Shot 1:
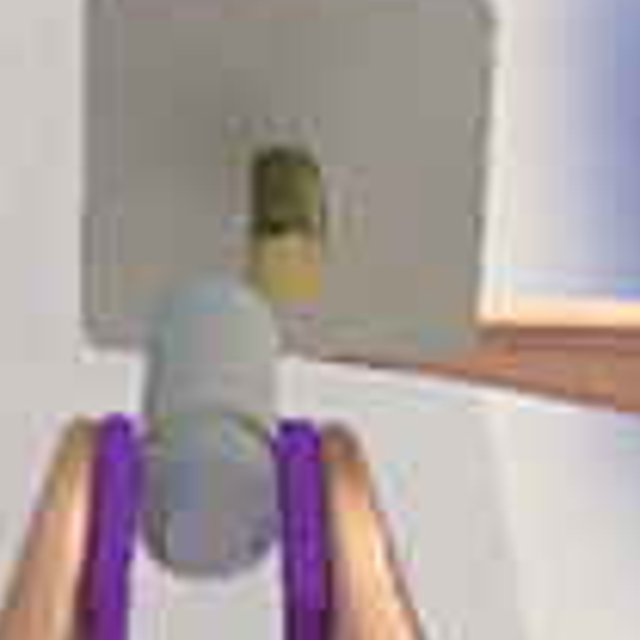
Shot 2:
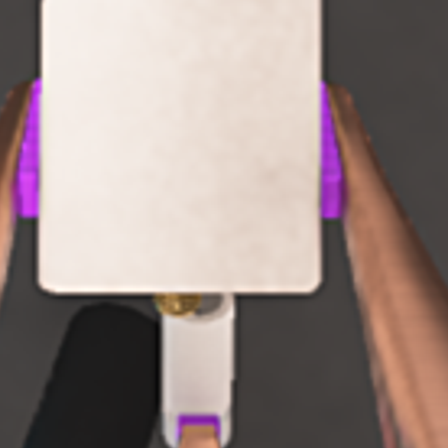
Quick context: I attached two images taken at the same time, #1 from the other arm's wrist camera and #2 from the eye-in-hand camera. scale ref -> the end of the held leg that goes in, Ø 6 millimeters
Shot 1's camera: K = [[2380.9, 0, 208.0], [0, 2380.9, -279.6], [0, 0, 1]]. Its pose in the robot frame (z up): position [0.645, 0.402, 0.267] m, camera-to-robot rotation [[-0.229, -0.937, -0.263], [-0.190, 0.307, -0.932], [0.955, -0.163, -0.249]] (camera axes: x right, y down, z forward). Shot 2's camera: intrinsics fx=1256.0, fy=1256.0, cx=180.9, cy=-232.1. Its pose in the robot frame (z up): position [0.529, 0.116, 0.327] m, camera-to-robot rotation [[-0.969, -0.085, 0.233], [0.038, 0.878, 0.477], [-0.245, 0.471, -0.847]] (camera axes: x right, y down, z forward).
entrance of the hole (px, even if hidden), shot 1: [211, 334]
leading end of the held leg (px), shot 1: [289, 271]
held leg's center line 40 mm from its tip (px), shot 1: [278, 48]
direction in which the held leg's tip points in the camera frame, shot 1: [-0.01, 0.27, -0.96]
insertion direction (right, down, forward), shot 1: [-0.01, 0.27, -0.96]
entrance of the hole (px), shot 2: [198, 298]
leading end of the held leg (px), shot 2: [177, 302]
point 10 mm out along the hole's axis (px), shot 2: [199, 235]
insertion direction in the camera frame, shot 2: [-0.01, 0.95, 0.31]
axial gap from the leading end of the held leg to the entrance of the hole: 4.2 mm
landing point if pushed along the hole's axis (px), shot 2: [177, 328]
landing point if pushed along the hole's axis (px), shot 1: [290, 300]
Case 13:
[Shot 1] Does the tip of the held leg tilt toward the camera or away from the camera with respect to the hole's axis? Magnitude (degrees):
0°
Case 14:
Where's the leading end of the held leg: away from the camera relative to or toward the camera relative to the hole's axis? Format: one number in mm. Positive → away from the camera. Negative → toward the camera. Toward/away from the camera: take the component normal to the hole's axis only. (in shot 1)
-2.6
